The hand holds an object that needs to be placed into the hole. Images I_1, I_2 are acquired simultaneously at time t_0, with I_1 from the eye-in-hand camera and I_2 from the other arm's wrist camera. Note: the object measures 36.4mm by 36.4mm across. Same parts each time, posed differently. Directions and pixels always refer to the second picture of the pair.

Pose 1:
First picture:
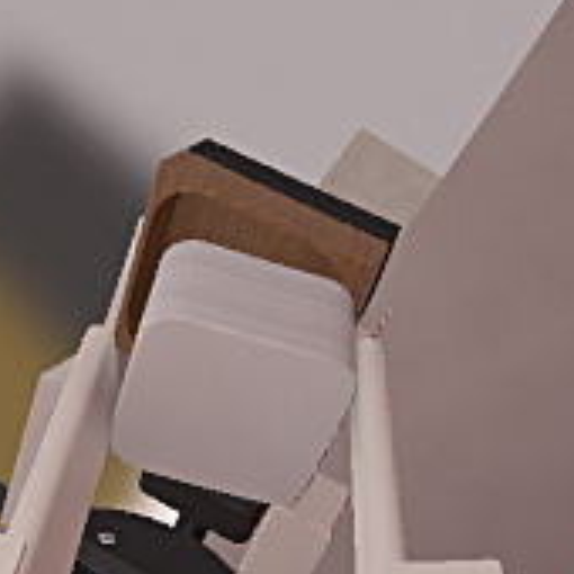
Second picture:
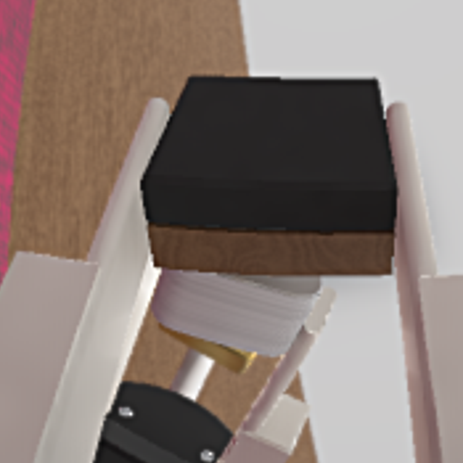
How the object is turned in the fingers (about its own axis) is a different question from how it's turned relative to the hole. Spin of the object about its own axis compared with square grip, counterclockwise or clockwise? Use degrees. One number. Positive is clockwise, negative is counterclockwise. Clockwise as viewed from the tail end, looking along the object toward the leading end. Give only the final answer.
+17.1

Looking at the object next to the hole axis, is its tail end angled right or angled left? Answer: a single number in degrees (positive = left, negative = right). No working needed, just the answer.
+21.0

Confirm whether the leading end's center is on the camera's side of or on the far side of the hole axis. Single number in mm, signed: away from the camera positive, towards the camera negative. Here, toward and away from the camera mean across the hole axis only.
+5

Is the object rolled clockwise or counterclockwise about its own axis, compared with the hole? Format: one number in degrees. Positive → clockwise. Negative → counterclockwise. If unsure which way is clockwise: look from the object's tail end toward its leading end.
+1.3

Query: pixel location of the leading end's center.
(253, 235)

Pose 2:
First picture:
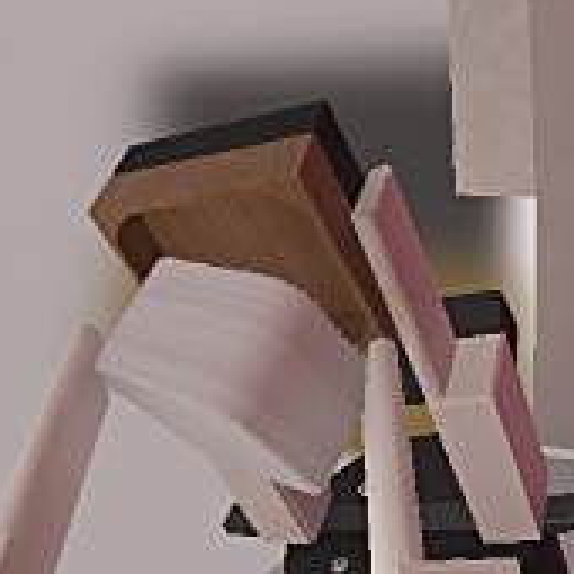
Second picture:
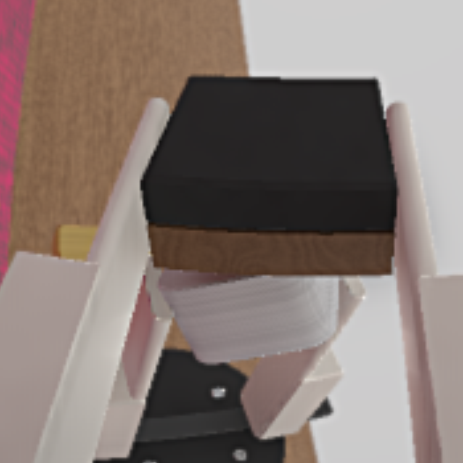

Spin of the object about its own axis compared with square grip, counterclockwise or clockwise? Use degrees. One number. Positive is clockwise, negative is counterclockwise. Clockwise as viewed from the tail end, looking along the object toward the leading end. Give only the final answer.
-32.8

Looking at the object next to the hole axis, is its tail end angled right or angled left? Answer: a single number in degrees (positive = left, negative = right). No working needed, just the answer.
-17.3

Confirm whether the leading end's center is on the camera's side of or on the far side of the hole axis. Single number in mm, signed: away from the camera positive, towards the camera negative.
+3

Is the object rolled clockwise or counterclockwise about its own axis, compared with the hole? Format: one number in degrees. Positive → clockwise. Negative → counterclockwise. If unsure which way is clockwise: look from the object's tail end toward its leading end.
-1.0

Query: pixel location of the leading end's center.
(236, 240)

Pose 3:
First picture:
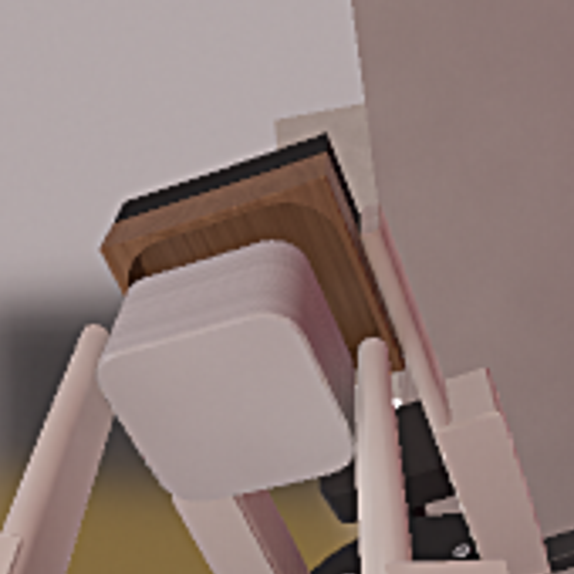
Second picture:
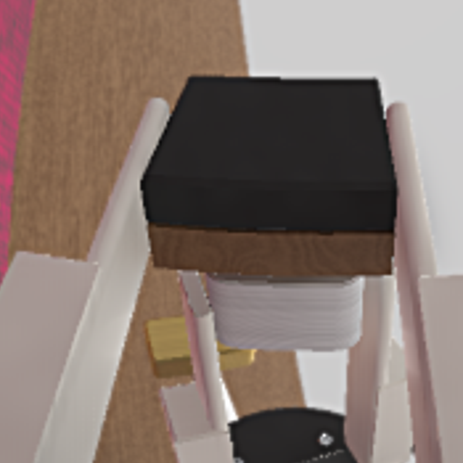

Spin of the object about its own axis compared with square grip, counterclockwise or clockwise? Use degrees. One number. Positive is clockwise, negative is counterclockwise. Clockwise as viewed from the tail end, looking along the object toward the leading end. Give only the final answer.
-22.7

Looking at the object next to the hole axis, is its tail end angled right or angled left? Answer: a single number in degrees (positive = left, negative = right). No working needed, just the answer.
+0.1

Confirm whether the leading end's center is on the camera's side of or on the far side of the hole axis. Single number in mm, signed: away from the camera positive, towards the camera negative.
+2

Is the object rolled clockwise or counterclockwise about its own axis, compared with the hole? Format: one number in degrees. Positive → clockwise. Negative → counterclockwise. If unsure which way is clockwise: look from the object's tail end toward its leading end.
0.0

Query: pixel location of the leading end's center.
(286, 235)
